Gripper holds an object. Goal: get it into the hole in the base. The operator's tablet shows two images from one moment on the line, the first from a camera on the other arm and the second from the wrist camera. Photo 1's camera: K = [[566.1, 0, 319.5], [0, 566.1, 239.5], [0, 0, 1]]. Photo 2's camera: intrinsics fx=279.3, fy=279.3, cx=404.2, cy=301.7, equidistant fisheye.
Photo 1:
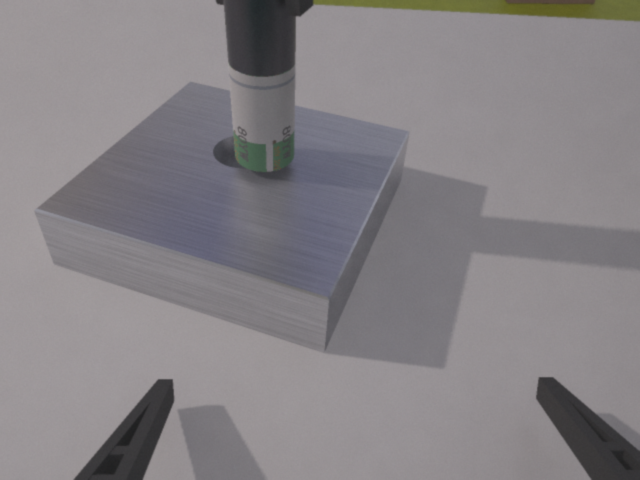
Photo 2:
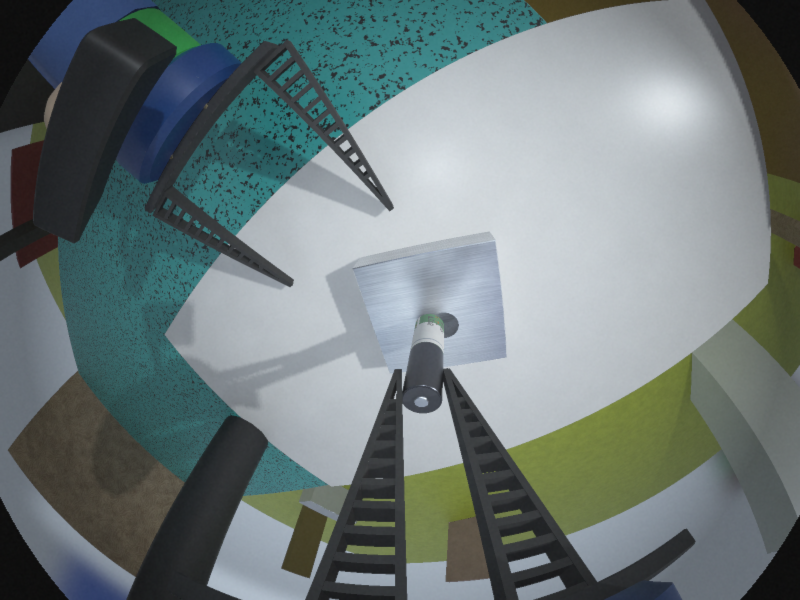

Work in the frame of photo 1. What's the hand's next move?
Swing the object's tail end 2 degrees away from the camera, pivoting on its tip. Move the object 6.6 mm left and 6.2 mm away from the camera. Then push it straight in.

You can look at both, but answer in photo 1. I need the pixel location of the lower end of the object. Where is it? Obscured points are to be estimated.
(264, 154)

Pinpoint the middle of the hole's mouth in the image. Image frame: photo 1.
(243, 150)

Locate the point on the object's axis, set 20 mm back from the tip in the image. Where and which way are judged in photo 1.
(263, 97)

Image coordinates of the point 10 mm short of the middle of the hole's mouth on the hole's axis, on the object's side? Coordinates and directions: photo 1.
(242, 123)

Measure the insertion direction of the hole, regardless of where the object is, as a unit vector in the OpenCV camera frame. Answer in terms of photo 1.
[-0.05, 0.74, 0.67]

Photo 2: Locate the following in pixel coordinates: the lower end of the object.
(429, 326)

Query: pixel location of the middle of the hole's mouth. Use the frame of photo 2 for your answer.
(443, 325)

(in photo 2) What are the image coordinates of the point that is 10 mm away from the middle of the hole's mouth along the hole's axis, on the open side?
(443, 334)

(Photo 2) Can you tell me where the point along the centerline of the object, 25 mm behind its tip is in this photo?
(427, 349)

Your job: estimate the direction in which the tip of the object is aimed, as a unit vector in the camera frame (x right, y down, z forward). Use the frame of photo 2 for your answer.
[0.13, -0.43, 0.89]

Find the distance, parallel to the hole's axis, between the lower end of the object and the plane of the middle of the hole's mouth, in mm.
2.5 mm

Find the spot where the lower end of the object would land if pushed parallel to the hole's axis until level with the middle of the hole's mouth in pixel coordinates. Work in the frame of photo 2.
(429, 324)

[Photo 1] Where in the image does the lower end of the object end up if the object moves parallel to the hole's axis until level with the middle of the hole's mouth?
(265, 161)

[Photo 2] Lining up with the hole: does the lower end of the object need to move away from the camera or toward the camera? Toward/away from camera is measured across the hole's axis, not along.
away
